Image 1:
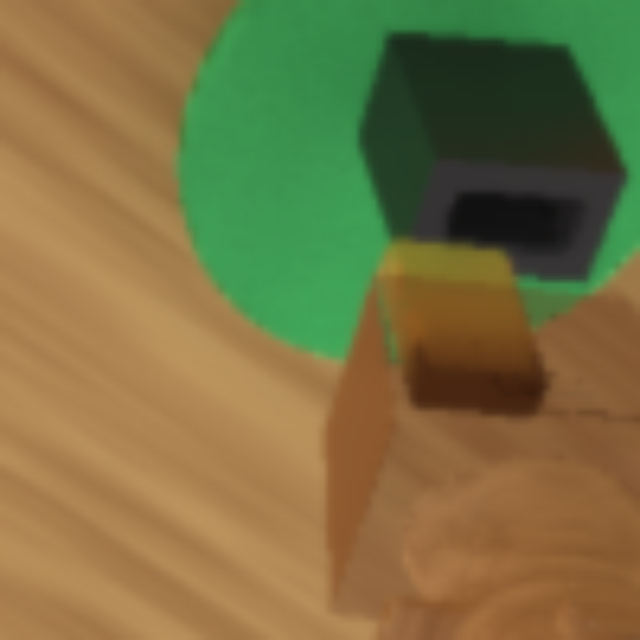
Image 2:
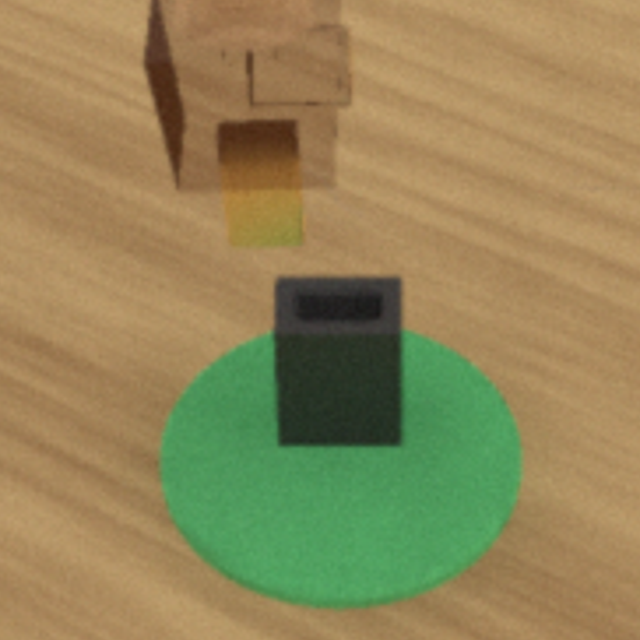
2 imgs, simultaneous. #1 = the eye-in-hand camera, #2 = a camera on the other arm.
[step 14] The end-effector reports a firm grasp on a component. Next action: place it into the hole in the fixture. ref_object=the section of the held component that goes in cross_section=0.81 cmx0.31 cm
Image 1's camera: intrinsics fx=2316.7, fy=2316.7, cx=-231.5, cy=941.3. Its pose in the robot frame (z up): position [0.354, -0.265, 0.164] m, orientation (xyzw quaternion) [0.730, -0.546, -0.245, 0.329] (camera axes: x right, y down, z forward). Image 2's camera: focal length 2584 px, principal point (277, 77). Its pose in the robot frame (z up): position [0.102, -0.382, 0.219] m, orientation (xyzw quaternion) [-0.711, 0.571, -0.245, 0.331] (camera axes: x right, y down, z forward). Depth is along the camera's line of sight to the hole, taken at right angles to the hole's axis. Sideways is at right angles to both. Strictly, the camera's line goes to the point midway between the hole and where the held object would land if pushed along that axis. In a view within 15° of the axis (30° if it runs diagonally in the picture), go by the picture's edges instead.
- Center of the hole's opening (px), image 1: (512, 222)
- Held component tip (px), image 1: (441, 264)
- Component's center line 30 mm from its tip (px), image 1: (524, 542)
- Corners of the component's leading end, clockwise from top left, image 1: (390, 239), (505, 251), (491, 290), (377, 278)
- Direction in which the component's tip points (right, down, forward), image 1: [0.04, -0.73, 0.68]
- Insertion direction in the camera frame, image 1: [0.00, -0.75, 0.66]
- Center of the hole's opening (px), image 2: (338, 305)
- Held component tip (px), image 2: (267, 237)
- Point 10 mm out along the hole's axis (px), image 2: (336, 237)
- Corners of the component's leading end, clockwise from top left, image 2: (231, 229), (304, 227), (303, 246), (230, 248)
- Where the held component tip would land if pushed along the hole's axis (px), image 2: (270, 294)
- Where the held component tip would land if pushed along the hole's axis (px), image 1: (416, 195)

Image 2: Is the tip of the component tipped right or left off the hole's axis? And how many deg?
Right, 2 degrees

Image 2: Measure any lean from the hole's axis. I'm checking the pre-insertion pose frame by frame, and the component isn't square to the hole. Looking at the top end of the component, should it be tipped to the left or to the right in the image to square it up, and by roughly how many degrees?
To the right, about 2°

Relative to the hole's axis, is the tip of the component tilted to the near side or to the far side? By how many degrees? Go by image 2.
Near side, 1 degree

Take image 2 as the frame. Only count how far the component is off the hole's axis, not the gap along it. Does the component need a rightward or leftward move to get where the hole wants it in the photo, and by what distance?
Rightward, 7.2 mm

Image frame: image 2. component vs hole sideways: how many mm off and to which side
7.2 mm, left

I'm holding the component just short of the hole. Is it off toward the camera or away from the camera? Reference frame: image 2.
It's off away from the camera.

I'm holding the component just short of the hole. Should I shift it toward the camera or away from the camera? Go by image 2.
I should shift it toward the camera.
